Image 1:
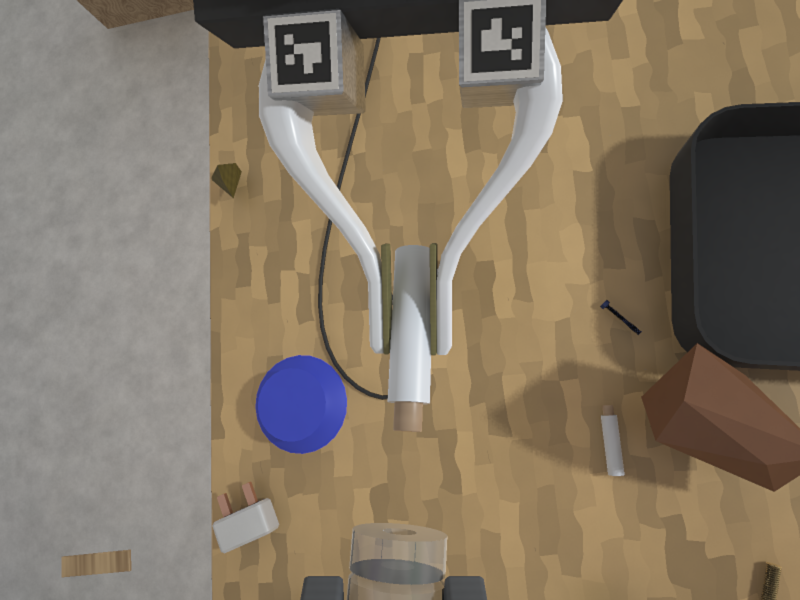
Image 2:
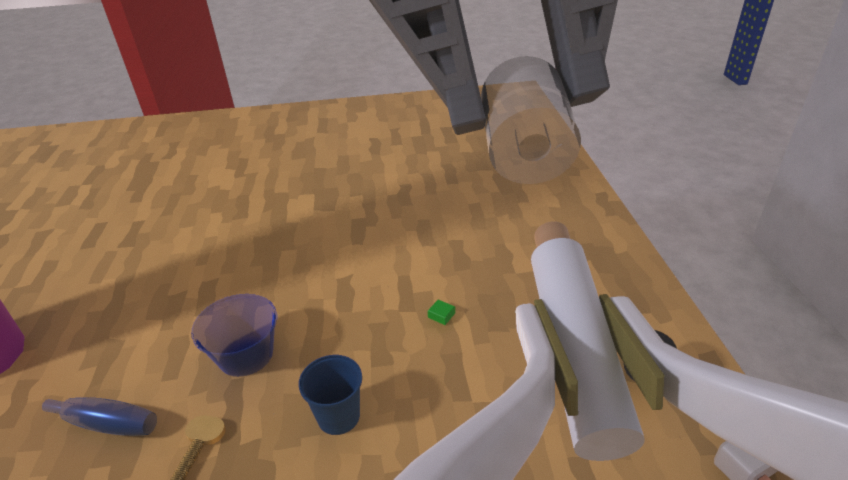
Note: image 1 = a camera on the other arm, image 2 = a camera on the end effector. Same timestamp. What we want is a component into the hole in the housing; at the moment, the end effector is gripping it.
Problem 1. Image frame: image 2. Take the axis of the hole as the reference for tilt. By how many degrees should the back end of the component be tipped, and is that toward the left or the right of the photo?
2°, toward the left.
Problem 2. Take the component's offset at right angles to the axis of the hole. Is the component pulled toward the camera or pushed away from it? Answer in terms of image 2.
pushed
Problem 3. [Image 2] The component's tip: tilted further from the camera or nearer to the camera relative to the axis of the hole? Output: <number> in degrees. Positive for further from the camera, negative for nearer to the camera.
-1
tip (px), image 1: (407, 431)
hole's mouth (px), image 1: (399, 531)
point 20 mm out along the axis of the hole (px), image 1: (406, 436)
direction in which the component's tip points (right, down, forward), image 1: [-0.05, 0.97, -0.26]
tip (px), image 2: (550, 233)
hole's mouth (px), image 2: (534, 147)
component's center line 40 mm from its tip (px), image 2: (599, 409)
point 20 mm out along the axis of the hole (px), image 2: (548, 205)
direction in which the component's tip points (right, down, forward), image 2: [-0.03, -0.69, 0.72]
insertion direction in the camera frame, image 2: [0.00, -0.69, 0.72]
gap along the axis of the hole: 21.3 mm
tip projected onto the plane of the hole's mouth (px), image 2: (536, 170)
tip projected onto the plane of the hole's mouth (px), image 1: (401, 526)
